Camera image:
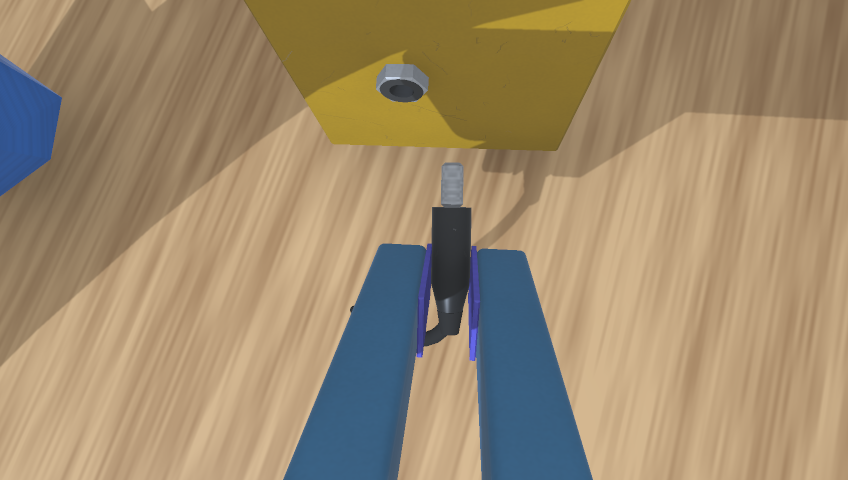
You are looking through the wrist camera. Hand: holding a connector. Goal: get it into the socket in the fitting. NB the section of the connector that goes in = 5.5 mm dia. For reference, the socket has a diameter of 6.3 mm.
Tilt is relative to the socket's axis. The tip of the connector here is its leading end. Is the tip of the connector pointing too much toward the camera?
Yes
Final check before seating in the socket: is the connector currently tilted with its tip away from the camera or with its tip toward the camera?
It is tilted with its tip 18° toward the camera.
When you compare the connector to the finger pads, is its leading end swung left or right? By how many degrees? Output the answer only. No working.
2° left
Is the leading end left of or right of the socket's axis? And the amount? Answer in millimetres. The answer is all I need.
14.0 mm right
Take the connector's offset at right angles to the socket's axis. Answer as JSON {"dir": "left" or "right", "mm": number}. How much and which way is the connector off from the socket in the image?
{"dir": "right", "mm": 14.0}
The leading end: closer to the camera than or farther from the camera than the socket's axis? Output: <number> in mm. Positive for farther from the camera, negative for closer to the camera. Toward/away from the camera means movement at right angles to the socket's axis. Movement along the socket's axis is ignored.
0.2
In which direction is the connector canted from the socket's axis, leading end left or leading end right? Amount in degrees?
3° left
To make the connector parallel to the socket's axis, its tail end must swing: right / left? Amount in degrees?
3° left
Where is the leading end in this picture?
(452, 162)
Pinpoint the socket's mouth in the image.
(401, 91)
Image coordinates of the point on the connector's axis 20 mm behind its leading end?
(451, 243)
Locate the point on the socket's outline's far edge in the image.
(401, 97)
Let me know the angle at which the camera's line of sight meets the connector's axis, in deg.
86
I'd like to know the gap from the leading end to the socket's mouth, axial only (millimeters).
18.3
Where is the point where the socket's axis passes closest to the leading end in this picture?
(396, 158)
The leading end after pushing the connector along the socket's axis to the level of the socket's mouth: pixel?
(456, 95)
